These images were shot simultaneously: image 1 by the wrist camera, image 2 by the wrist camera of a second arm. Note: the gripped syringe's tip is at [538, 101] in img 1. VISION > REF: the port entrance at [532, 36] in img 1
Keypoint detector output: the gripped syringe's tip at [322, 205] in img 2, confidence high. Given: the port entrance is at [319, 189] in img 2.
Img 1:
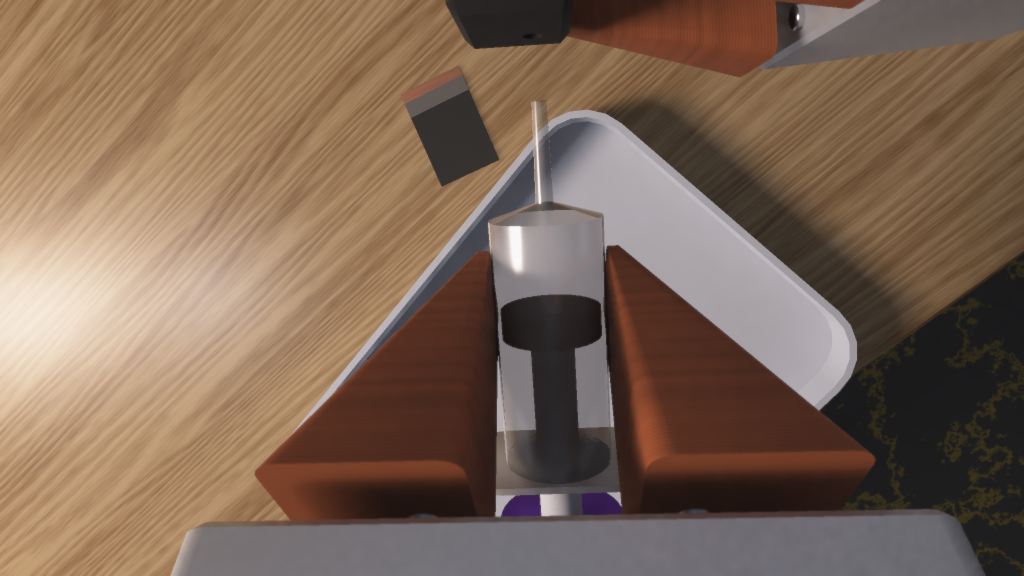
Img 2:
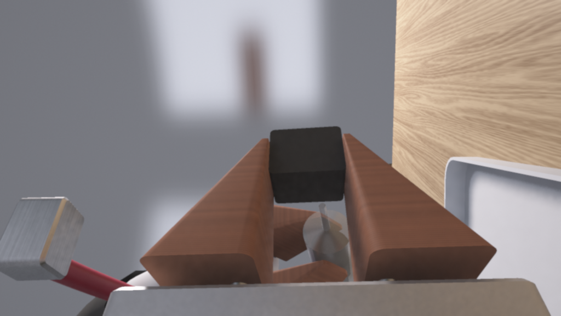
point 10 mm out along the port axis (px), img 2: [319, 202]
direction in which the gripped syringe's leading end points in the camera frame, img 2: [-0.19, -0.64, -0.75]
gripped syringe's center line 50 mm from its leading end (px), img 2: [331, 255]
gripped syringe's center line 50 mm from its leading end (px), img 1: [552, 348]
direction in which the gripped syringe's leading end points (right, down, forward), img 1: [-0.07, -0.97, -0.24]
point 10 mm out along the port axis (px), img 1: [535, 91]
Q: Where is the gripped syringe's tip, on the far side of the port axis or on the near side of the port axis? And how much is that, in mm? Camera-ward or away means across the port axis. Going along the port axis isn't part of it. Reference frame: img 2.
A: near side, 1 mm
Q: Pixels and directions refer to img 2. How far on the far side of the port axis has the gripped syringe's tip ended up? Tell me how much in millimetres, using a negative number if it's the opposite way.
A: -1
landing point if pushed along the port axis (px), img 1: [536, 37]
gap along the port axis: 12 mm
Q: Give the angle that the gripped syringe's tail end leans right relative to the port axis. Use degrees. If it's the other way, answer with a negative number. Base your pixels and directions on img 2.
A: 6
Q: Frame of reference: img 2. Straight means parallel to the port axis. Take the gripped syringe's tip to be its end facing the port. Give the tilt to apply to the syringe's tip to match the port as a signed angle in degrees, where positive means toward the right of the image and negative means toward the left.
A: +6°
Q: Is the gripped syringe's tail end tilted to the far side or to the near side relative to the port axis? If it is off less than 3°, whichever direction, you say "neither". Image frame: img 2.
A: neither
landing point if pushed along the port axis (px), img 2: [322, 190]
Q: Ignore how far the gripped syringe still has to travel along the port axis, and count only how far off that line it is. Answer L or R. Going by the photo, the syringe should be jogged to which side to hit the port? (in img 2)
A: L
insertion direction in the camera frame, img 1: [-0.05, -0.99, -0.14]
